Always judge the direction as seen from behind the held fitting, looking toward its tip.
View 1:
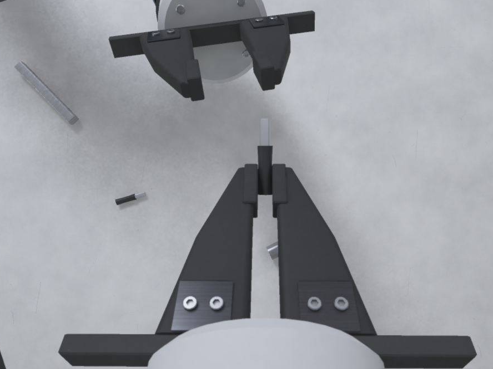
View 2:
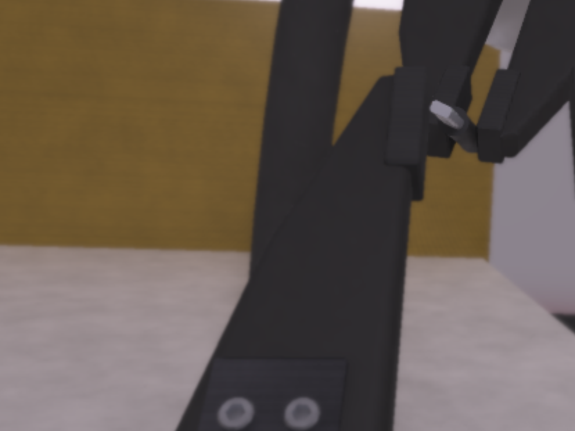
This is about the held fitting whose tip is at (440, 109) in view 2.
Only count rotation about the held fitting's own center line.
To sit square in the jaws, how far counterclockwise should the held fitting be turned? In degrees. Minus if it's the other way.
-19.7
